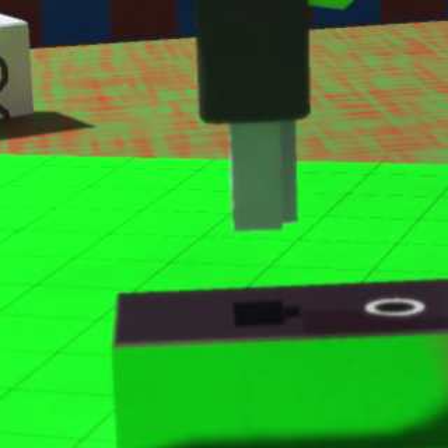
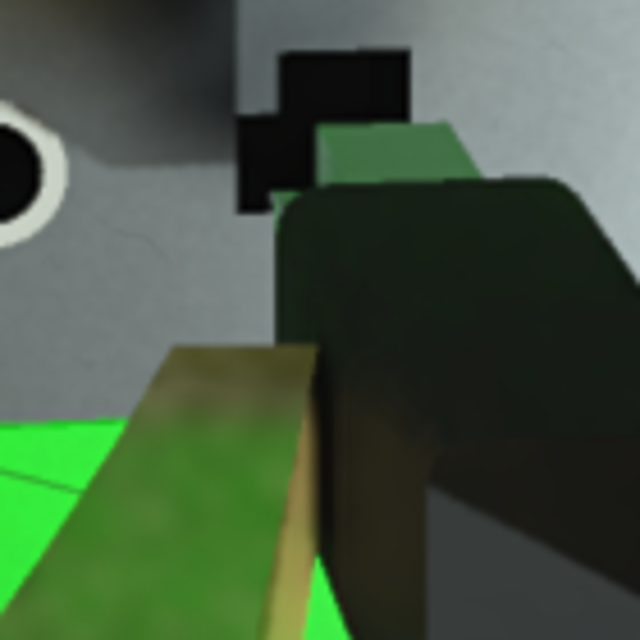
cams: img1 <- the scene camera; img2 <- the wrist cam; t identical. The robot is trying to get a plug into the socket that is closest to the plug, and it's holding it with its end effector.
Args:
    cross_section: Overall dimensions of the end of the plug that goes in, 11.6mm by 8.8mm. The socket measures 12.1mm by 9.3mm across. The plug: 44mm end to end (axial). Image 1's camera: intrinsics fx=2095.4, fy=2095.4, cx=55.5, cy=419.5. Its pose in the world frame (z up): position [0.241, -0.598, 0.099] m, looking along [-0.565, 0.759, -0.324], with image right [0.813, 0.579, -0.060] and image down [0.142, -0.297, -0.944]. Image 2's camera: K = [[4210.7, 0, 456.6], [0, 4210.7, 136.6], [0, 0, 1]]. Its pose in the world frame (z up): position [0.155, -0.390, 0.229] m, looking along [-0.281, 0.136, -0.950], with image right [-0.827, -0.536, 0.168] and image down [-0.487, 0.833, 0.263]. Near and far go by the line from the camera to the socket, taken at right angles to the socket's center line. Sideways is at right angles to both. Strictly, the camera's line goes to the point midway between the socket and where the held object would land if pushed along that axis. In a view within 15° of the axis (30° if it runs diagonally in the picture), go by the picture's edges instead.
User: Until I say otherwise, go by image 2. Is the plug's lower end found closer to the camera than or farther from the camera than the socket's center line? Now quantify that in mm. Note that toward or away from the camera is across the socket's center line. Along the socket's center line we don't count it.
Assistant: 0.2 mm farther
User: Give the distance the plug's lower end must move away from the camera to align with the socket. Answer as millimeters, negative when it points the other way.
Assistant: -0.2
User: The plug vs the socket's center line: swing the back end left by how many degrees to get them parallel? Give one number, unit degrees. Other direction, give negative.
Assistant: -0.1
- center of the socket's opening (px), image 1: (259, 313)
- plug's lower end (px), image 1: (256, 221)
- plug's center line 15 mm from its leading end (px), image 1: (253, 112)
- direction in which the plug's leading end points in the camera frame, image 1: [0.06, 0.94, 0.32]
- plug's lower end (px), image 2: (381, 234)
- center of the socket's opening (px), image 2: (344, 160)
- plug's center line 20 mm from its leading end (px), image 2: (447, 360)
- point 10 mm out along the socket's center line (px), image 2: (372, 213)
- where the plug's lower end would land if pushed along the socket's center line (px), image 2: (344, 164)
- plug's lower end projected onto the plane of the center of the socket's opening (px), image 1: (259, 312)
